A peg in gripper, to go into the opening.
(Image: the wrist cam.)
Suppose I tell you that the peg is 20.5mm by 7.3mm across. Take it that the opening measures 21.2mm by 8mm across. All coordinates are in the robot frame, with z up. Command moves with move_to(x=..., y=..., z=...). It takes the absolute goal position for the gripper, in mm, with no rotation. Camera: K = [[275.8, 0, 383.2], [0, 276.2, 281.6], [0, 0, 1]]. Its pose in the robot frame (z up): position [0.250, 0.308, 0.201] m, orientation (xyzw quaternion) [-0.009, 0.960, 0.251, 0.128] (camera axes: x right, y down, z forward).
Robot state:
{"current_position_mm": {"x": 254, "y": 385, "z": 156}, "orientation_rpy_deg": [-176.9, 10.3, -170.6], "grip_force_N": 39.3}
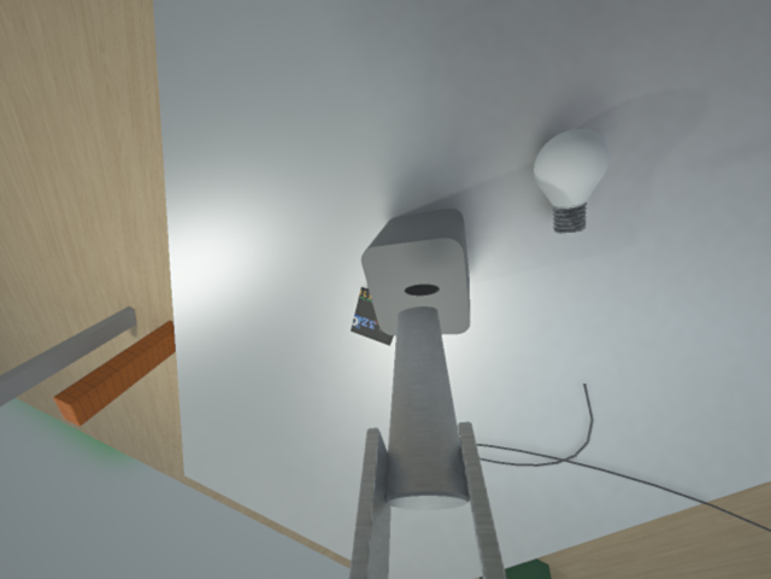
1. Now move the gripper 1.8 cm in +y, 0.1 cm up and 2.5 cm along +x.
move_to(x=279, y=403, z=157)
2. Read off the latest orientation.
[-176.9, 10.3, -170.6]
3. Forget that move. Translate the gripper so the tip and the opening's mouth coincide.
move_to(x=255, y=387, z=130)
